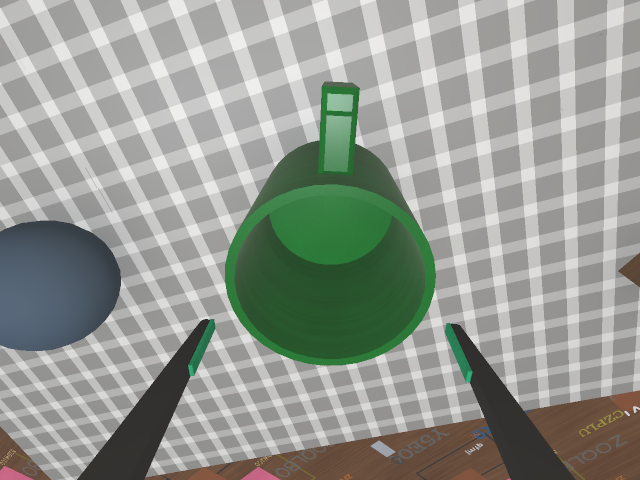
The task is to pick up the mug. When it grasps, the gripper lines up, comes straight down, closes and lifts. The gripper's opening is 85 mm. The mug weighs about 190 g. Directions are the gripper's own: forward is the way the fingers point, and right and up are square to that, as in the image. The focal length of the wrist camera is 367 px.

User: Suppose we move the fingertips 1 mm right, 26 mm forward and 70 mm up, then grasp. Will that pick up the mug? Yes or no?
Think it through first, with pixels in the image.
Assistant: Open fingertips: [214, 118] and [456, 118]
Their height above the table: 57 mm
Way in: clear.
The fingers overlap it by 12 mm from their tips.
Width at the pads: 11 mm
Once gripped, the pads press on it head-on.
Weight: about 190 g
Center of mass: [330, 220], 49 mm horizontally from the middle of where it's gripped
The pads can hold that.
Answer: Yes
